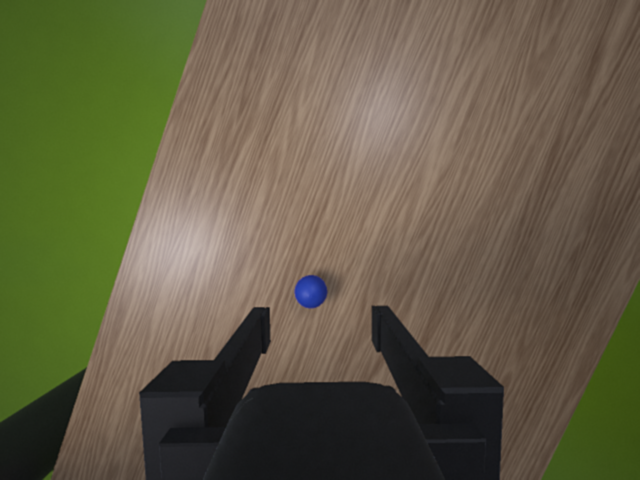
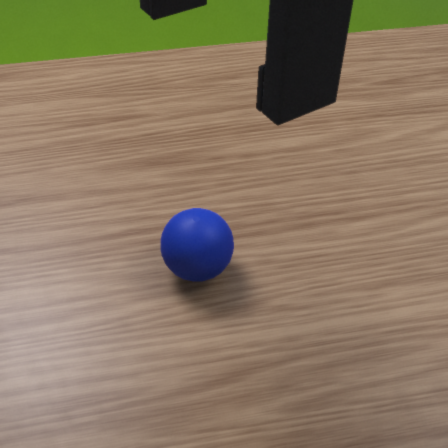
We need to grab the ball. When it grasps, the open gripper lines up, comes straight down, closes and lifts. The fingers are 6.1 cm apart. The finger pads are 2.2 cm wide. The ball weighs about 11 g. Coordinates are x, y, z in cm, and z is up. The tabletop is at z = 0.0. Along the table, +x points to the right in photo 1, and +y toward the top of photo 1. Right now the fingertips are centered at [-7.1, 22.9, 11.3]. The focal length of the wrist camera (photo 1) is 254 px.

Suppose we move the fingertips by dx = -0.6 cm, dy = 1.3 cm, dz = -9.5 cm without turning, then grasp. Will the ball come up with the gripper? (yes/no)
no

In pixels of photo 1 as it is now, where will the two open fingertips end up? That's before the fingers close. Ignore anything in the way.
[282, 271] and [345, 270]

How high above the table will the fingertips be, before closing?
1.8 cm

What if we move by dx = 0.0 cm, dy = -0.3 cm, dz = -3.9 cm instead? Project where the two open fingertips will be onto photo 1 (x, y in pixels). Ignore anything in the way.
[280, 306] and [360, 305]

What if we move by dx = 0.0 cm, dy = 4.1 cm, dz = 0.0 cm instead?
[269, 257] and [372, 256]

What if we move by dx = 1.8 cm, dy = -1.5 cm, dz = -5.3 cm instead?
[304, 315] and [379, 314]

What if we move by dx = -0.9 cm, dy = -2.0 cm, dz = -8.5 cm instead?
[279, 308] and [343, 307]

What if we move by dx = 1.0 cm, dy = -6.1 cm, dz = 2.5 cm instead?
[282, 456] and [398, 454]

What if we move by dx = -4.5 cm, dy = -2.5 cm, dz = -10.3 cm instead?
[246, 306] and [306, 305]

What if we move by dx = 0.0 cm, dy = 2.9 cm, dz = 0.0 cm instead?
[270, 277] and [372, 276]
